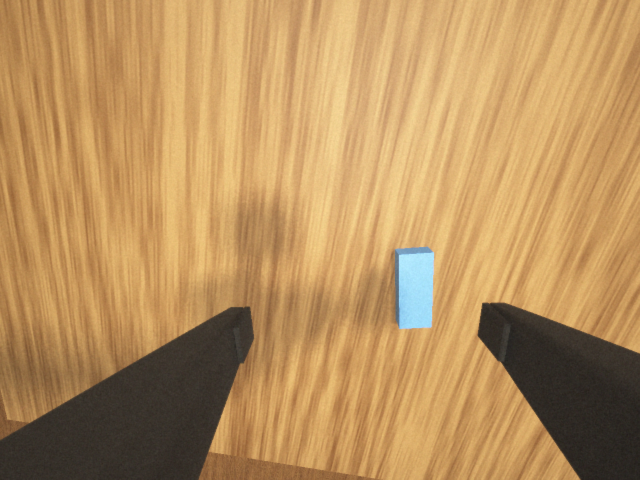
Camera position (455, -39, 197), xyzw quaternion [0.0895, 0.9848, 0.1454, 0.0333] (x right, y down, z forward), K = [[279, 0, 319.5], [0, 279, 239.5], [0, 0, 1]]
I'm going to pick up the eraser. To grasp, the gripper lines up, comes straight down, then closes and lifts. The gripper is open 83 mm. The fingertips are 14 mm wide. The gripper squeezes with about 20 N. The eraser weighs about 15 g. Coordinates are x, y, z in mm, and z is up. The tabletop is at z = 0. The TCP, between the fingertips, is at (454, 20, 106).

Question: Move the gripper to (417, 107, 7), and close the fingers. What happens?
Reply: The fingers miss it, and close on air.

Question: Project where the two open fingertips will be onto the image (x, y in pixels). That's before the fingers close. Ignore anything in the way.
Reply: (359, 337) and (466, 336)
